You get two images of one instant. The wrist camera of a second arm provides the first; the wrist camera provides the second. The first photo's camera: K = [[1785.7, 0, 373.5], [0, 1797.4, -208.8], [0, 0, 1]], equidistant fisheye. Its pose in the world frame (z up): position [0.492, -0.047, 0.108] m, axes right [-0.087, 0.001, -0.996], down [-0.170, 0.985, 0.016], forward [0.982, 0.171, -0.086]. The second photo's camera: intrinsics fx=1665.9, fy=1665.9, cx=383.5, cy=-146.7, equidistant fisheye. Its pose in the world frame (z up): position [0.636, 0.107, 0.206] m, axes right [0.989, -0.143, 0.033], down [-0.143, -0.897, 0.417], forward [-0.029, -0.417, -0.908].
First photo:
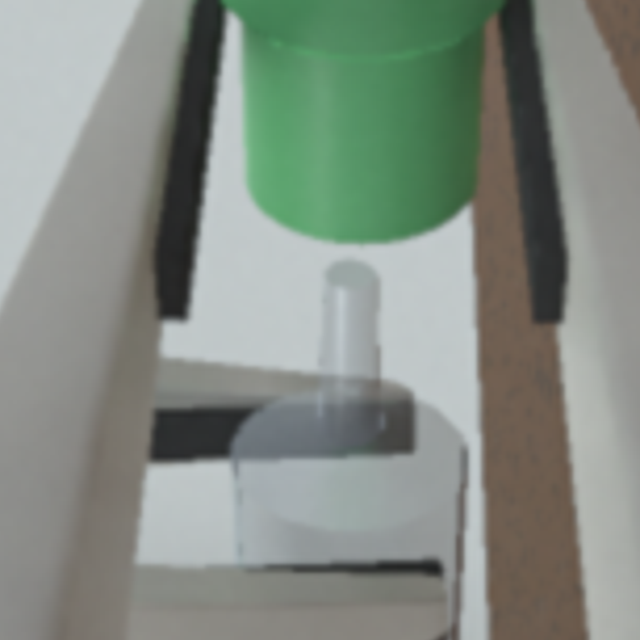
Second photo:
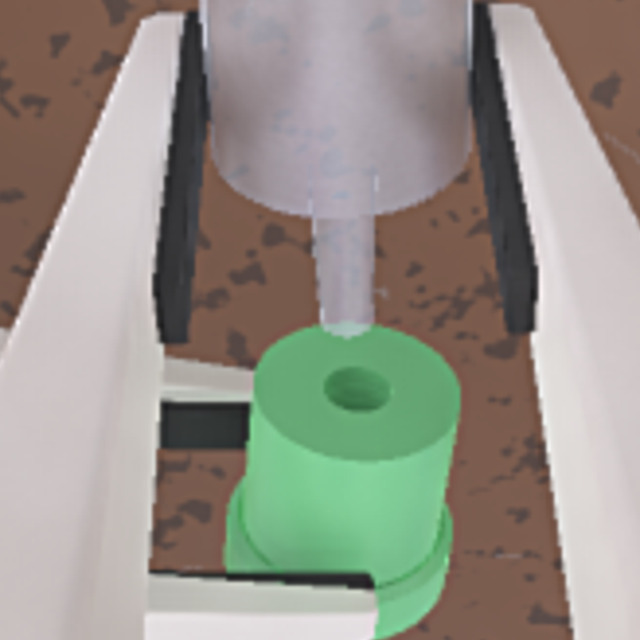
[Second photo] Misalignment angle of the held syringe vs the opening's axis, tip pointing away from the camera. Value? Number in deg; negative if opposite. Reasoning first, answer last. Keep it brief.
If it were straight, the held syringe would be seen about 50° from end-on
It's seen about 49° from end-on
Its back end leans 50 - 49 = 1° closer to the camera, so its tip points farther from the camera
Final answer: 1
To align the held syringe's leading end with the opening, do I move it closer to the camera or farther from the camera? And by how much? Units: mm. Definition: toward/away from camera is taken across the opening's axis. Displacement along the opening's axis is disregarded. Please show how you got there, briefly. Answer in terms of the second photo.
The second photo: tip at (346, 320), opening at (357, 389)
The first photo: tip at (350, 274), opening at (361, 172)
Let g be the gap along the axis, d the offset away from the second photo's camera, and s the offset to the right in the second photo
s ≈ -1.7 mm
In the second photo it looks 5.7 mm out along the axis: 0.74 g + 0.67 d + 0.01 s = 5.7
In the first photo it looks -0.9 mm across the axis (right is positive): 0.98 d - 0.18 s = -0.9
Solving: g = 8.8 mm, d = -1.2 mm
Final answer: farther, 1.2 mm
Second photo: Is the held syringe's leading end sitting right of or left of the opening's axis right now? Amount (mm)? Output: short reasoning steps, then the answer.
Tip at (346, 320), opening at (357, 389)
Gap along the axis ≈ 8.8 mm
Pushed straight in, it lands at (337, 395)
Its miss has a component of 18.8 px left
Scale that way ≈ 11.38 px/mm
Offset = 18.8 / 11.38 = 1.7 mm
Final answer: left, 1.7 mm
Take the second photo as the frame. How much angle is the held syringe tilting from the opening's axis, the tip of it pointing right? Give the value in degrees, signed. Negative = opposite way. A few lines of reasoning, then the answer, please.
Tip at (346, 320)
20 mm back along its center line: (340, 126)
If it were straight, that would be at (369, 125)
The difference has a component of 29.1 px left
At about 12.8 px/mm, that's 29.1 / 12.8 = 2.3 mm
Its back end leans asin(2.3 / 20) = 7° that way, so its tip points right
Final answer: 7
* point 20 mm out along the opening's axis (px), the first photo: (360, 361)
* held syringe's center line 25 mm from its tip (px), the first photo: (349, 511)
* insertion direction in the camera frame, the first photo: [0.01, -0.91, -0.41]
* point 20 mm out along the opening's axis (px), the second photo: (380, 209)
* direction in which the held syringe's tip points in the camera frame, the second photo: [0.01, 0.91, 0.42]
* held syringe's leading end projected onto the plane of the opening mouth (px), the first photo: (350, 186)
